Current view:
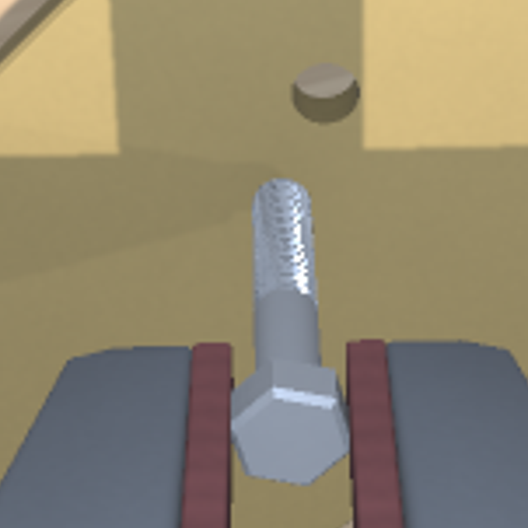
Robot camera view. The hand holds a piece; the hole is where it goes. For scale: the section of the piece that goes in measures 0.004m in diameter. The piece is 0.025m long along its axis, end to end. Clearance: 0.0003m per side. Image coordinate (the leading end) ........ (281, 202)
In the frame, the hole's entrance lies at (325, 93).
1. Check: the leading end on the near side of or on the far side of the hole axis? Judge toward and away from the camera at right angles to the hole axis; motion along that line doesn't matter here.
far side

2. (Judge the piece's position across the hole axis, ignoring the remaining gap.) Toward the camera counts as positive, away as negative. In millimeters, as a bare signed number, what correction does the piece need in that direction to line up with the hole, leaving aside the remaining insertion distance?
7.0

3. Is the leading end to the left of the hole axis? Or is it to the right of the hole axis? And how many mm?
3.2 mm left

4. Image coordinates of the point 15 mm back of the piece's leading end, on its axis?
(286, 336)

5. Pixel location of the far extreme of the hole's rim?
(326, 123)

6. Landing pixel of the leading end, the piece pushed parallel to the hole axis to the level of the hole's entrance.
(281, 185)
